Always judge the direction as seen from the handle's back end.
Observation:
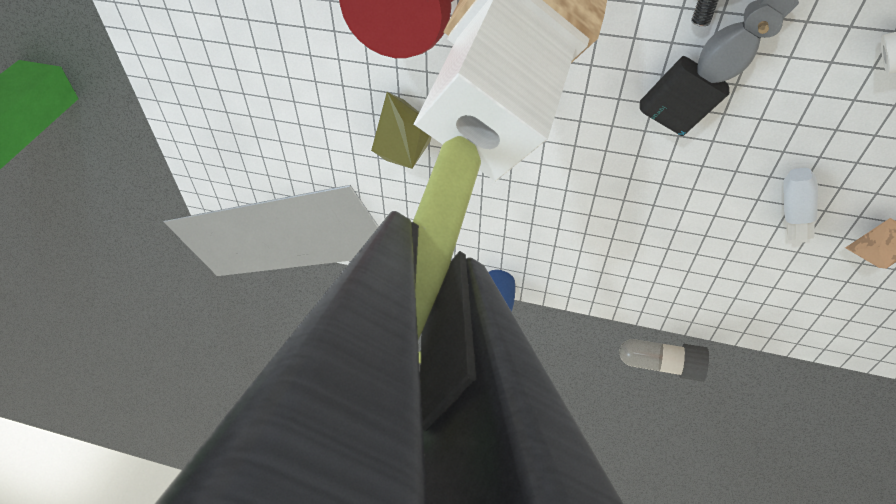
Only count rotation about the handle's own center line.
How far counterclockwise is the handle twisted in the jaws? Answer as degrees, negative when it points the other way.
2
